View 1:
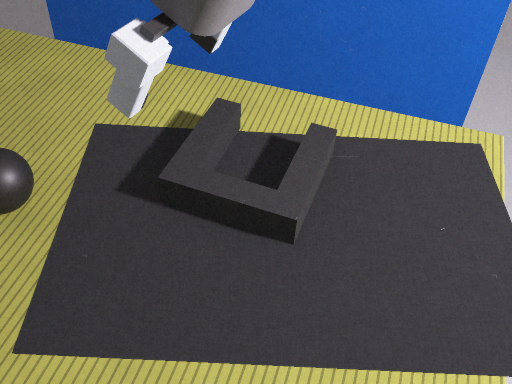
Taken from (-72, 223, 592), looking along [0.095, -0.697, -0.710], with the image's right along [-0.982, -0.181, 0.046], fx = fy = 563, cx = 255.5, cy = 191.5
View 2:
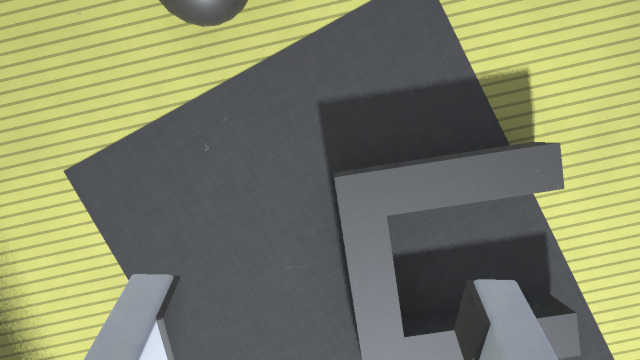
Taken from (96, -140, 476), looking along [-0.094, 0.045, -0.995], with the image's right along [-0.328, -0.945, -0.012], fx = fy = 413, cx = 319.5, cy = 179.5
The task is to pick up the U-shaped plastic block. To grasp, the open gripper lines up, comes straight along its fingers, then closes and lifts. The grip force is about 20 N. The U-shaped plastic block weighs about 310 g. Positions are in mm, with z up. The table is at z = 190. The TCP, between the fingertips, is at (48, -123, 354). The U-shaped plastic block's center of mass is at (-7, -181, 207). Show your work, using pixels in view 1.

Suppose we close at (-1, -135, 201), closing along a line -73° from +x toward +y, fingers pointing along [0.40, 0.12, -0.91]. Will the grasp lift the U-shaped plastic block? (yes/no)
Open fingertips: (228, 177) and (235, 242)
Their height above the table: 11 mm
Way in: clear.
The fingers overlap it by 30 mm from their tips.
Width at the pads: 44 mm
Once gripped, the pads press on it head-on.
Weight: about 310 g
Center of mass: (247, 172)
The pads can hold that.
Answer: yes
